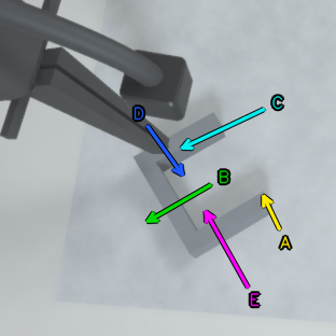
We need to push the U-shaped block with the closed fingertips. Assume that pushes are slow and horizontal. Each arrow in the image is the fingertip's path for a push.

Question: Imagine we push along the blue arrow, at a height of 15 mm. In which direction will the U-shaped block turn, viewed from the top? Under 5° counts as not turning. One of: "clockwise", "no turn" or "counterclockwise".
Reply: no turn
